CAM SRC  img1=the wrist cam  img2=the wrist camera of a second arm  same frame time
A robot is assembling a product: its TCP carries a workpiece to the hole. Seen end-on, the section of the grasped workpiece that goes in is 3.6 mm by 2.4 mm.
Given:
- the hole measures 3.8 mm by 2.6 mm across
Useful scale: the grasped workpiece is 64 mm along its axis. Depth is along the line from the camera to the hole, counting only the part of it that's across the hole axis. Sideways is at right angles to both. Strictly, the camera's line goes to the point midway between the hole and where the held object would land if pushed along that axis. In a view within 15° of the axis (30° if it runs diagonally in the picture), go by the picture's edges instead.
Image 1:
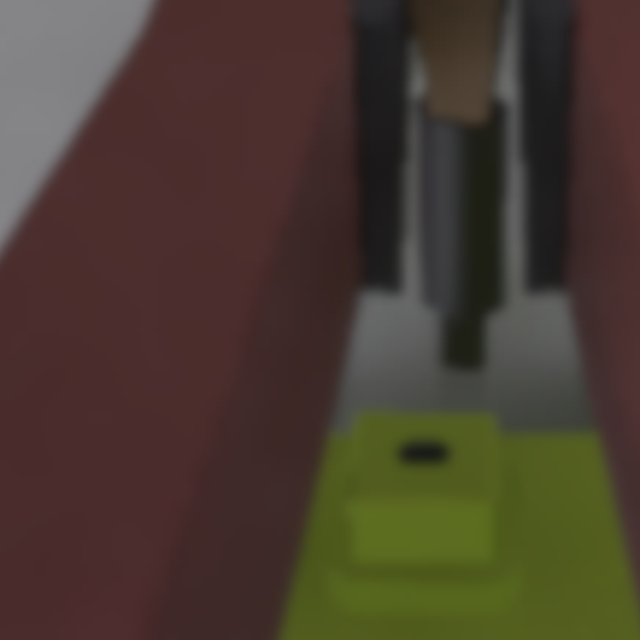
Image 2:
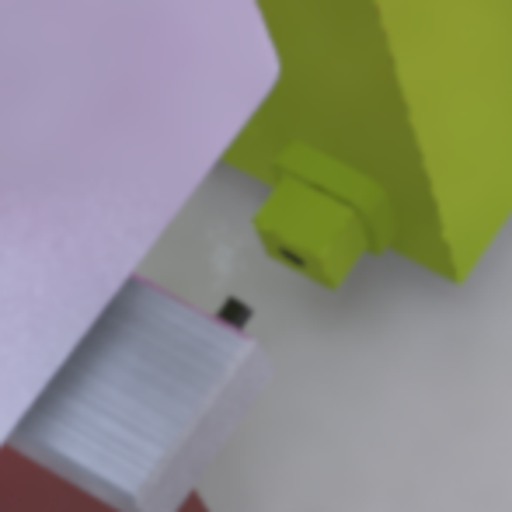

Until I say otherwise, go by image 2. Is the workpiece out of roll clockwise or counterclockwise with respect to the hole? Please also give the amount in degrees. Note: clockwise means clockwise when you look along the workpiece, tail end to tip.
Hard to tell from this view: somewhere between 20° clockwise and 16° counterclockwise. I'd look again from closer, or from another side.

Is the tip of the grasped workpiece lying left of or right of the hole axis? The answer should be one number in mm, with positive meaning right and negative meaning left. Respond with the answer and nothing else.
-1.5

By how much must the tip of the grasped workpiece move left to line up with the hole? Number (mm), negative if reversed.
-1.5

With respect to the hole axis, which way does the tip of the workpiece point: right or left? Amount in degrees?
Can't tell exactly from this view: probably between 23° left and 5° right. I'd look again from closer, or from another side.

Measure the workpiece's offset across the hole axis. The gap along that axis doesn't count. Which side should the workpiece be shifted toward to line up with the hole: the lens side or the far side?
the lens side

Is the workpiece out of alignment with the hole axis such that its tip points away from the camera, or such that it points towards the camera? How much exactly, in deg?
Hard to tell from this view: somewhere between 10° towards and 19° away. I'd look again from closer, or from another side.
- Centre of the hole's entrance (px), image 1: [423, 452]
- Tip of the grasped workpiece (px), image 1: [462, 361]
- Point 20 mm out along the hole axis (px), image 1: [420, 251]
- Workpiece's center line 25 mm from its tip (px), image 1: [462, 82]
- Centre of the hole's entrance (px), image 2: [292, 257]
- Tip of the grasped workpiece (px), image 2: [241, 304]
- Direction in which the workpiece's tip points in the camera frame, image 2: [0.51, -0.81, 0.30]
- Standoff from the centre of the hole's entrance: 7.5 mm
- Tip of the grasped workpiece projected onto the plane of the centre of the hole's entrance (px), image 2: [277, 255]
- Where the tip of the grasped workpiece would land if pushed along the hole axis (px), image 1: [463, 431]
